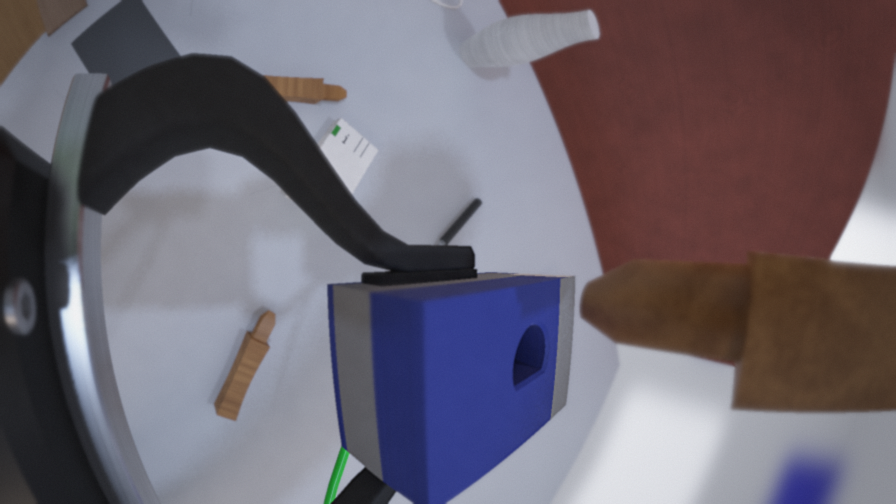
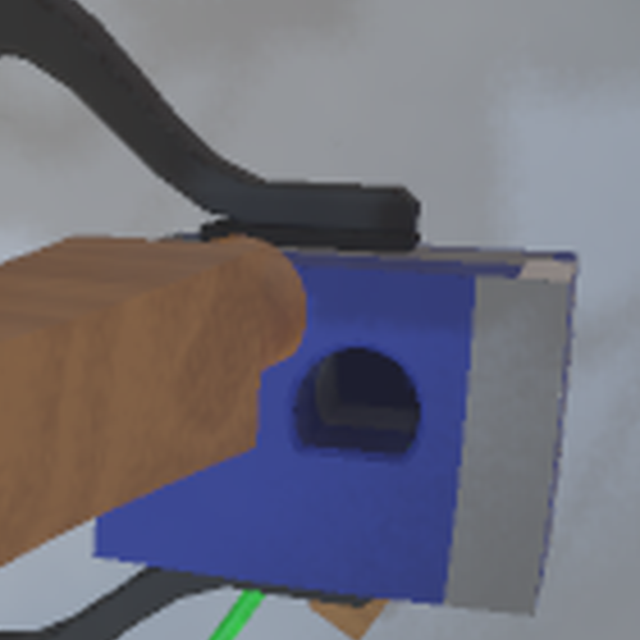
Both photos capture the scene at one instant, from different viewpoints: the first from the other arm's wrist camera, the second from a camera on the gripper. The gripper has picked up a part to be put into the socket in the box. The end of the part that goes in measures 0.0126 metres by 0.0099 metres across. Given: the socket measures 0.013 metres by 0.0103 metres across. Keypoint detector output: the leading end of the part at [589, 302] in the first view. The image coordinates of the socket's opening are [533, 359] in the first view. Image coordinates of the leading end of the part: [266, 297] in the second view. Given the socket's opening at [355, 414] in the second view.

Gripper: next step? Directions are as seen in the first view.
Tilt the part's back end 3.3° toward the top of the picture and 6.4° away from the viewer, pivoting on its tip. Shift the part 10 mm toward the bottom of the picture and 10 mm away from the viewer. Then guide it straight in.
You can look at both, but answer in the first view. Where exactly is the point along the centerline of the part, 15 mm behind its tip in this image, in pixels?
[693, 314]
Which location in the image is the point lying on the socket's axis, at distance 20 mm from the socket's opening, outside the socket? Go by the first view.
[640, 377]
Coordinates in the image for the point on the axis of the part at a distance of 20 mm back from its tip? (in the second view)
[175, 334]
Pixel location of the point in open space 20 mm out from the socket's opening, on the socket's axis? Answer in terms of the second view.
[311, 462]
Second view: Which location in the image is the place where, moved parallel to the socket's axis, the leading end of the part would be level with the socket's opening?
[295, 281]
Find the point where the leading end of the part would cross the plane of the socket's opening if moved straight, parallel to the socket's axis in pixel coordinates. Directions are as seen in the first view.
[515, 296]
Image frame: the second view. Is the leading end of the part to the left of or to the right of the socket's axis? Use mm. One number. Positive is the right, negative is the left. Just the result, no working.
-7
